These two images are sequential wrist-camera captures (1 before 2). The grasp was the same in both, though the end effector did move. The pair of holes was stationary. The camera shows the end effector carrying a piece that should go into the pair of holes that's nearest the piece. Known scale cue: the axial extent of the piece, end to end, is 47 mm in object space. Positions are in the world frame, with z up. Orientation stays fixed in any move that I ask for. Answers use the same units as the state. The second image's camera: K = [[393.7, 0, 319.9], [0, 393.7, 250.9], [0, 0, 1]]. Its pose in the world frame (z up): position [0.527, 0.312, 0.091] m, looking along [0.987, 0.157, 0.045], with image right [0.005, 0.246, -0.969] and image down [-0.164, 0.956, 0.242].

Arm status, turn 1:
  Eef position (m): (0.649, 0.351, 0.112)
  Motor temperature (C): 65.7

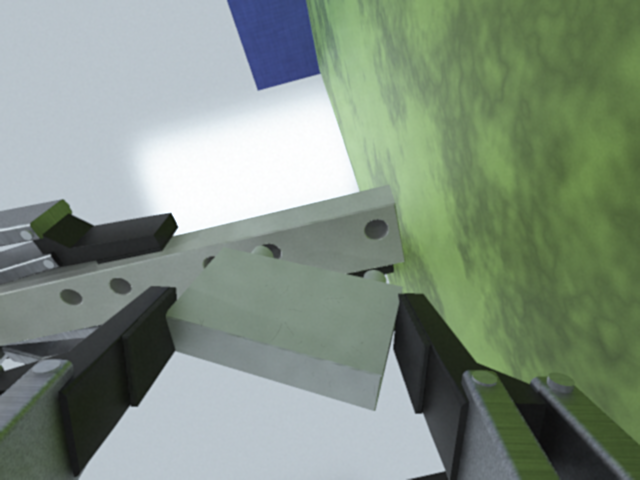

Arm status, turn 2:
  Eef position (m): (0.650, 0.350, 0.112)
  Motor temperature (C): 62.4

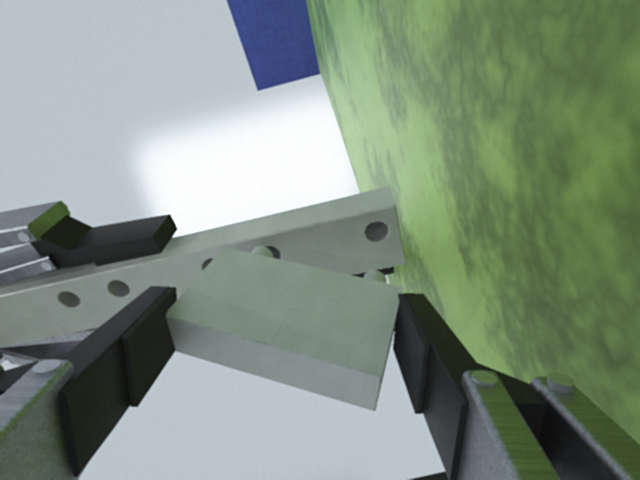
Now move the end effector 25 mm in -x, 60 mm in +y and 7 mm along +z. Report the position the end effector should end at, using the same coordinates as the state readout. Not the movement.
(0.625, 0.410, 0.119)
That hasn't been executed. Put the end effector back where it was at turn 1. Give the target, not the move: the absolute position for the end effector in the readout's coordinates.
(0.649, 0.351, 0.112)
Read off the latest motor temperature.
62.4 C
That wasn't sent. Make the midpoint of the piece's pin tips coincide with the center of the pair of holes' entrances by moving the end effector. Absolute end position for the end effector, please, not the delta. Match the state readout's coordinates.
(0.659, 0.344, 0.109)
